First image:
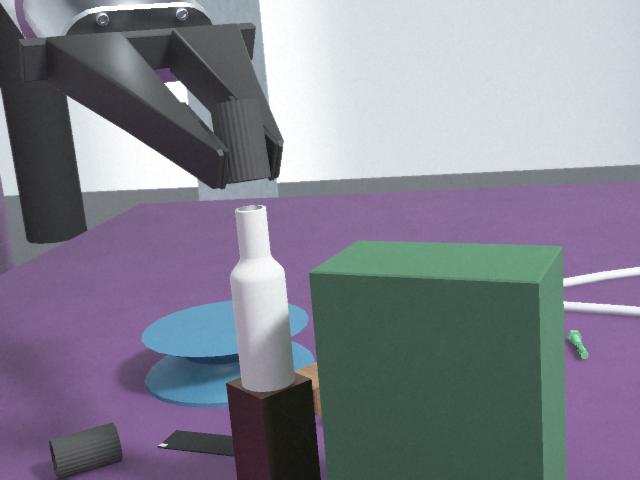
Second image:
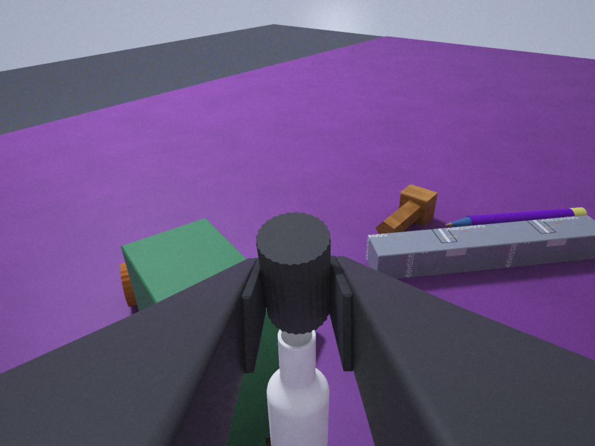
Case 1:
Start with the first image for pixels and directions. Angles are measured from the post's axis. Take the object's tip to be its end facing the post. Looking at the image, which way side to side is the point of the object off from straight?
Right
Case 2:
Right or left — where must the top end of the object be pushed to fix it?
It must be pushed to the right.
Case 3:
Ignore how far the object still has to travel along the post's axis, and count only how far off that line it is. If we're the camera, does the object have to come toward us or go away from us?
away from us
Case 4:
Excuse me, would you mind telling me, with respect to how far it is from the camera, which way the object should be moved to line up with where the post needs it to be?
Farther from the camera
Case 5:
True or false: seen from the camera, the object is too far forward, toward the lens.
True
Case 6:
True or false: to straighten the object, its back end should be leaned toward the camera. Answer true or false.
true
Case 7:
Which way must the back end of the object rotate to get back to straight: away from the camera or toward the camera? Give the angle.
Toward the camera, 11°
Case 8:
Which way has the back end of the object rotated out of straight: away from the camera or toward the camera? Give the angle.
Away from the camera, 11°
